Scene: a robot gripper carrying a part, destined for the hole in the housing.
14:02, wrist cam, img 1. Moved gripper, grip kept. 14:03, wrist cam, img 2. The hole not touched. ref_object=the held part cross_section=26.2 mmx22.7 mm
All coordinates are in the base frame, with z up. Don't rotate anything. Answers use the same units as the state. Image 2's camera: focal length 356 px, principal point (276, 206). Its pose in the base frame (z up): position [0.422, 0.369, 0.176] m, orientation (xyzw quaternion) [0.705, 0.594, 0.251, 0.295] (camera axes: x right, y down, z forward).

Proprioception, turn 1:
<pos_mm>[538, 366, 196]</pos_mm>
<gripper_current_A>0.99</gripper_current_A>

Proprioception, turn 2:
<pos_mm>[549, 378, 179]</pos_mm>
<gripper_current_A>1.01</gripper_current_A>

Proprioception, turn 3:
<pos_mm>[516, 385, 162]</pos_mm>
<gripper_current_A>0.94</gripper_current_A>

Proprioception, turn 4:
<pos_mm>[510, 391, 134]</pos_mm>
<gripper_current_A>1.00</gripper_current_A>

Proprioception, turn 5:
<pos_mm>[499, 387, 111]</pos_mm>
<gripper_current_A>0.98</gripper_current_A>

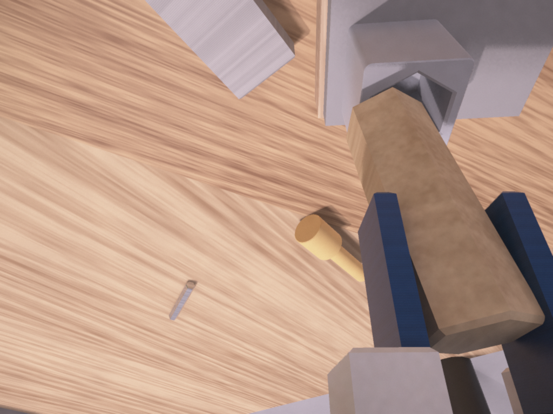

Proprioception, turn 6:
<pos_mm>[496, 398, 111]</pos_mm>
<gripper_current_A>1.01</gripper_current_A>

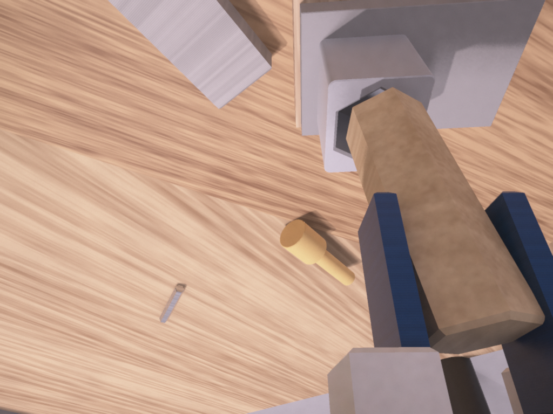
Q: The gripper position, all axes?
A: [496, 398, 111]
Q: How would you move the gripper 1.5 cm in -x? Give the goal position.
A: [481, 398, 111]
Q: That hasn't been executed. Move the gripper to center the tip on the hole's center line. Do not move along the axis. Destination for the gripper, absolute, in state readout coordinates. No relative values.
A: [502, 397, 111]
